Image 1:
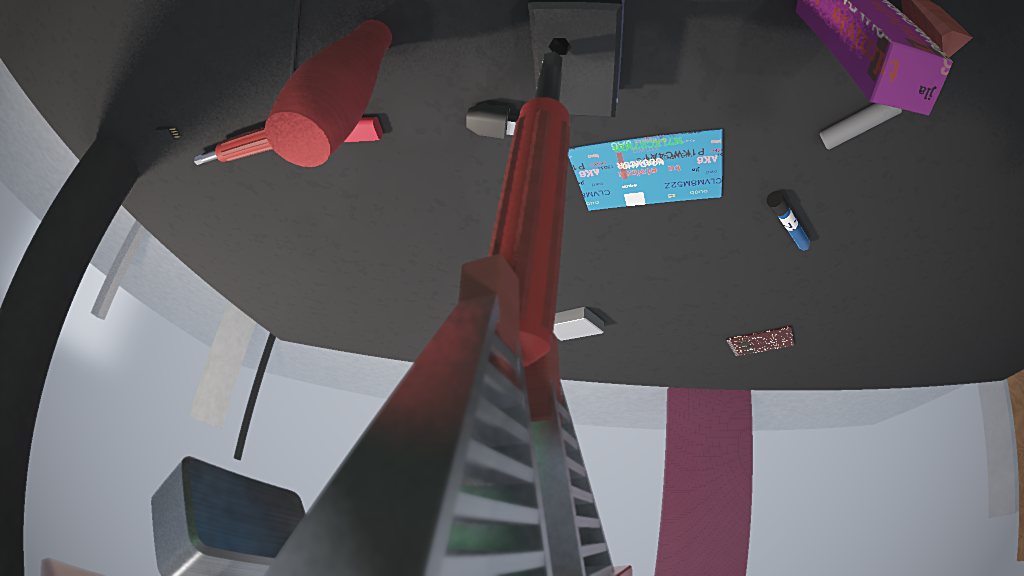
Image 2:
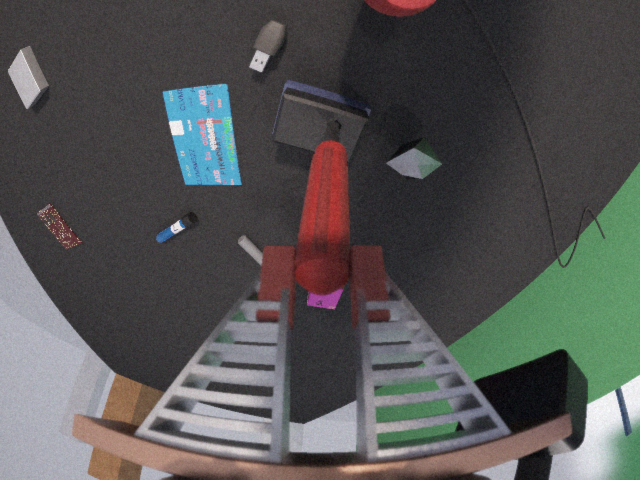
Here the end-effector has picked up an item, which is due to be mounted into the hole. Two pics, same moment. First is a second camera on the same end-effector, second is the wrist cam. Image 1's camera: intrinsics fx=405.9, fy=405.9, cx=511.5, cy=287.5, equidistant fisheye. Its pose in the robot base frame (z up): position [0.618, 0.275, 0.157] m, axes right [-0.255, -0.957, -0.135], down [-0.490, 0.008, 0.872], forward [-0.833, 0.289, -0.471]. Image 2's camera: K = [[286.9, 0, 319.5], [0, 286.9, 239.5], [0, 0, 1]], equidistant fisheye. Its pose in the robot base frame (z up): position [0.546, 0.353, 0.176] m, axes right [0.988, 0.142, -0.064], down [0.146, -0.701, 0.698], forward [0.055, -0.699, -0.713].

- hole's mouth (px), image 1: (559, 46)
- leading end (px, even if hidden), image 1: (552, 59)
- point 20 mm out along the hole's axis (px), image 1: (556, 75)
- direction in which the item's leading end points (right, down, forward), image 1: [0.14, -0.87, 0.47]
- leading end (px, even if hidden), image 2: (332, 126)
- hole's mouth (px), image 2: (334, 126)
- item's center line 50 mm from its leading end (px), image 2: (329, 174)
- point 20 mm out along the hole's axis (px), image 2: (333, 141)
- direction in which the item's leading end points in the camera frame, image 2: [0.06, -0.70, 0.71]
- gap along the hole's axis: 6.7 mm
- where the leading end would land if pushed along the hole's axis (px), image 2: (333, 121)
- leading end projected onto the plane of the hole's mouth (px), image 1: (553, 50)
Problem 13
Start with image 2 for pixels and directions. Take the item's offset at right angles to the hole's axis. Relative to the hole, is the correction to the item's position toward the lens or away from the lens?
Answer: Away from the lens
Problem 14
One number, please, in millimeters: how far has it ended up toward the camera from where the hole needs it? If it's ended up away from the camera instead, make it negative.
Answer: +2.6 mm
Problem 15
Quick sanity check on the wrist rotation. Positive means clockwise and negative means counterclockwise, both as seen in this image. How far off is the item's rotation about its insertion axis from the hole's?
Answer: -17°
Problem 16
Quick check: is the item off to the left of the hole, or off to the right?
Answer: It's off to the left.
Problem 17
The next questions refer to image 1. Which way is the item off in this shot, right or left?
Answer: It's off to the left.
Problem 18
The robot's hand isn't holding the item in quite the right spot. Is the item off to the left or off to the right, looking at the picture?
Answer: It's off to the left.
